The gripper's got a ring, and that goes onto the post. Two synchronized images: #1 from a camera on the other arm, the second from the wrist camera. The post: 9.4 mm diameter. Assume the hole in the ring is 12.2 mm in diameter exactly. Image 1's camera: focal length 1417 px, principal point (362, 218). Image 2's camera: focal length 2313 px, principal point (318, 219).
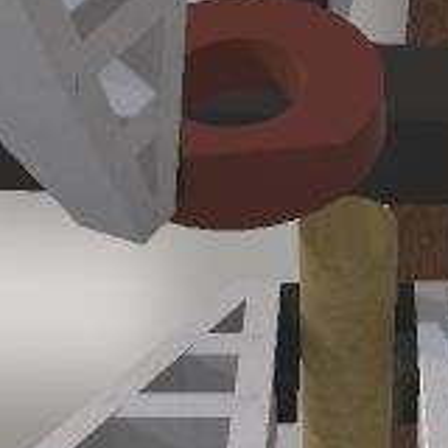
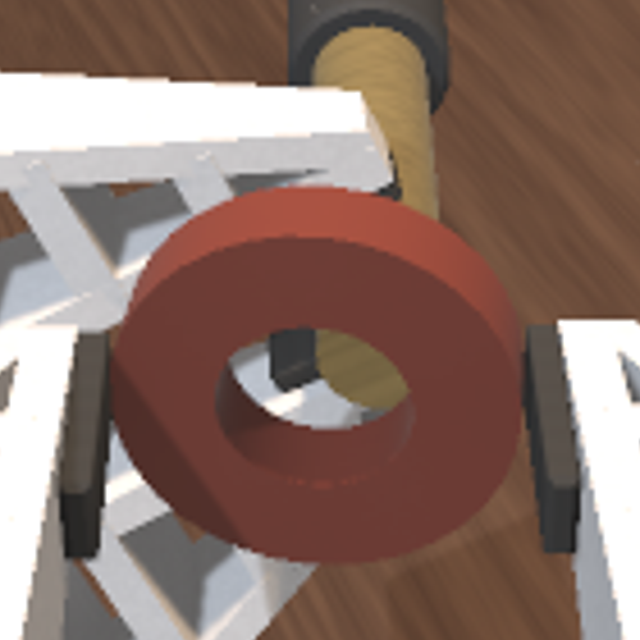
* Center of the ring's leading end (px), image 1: (242, 132)
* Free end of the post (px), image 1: (348, 226)
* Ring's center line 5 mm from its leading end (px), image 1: (236, 88)
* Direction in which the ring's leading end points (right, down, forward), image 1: [0.04, 0.72, 0.70]
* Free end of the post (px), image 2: (384, 355)
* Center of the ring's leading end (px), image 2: (323, 352)
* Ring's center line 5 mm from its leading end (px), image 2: (314, 400)
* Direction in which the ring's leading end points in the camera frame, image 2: [0.11, -0.55, 0.83]
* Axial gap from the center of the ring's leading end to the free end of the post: 0.0108 m
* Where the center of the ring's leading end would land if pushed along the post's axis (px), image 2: (321, 255)
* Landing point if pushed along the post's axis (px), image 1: (246, 228)
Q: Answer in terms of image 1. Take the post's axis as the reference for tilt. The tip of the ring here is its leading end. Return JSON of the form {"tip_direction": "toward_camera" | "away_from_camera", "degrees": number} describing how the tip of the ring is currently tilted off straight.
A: {"tip_direction": "away_from_camera", "degrees": 6}
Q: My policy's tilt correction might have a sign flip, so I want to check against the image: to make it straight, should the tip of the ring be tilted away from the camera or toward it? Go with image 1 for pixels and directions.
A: The tip should be tilted toward the camera.
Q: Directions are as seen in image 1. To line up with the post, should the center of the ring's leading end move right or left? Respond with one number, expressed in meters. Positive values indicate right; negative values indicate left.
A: 0.0095
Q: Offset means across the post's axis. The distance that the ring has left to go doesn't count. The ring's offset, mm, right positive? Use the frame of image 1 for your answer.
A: -9.5 mm
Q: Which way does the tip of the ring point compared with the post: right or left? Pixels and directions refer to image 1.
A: Right
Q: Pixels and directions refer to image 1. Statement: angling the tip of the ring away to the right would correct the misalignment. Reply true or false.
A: false
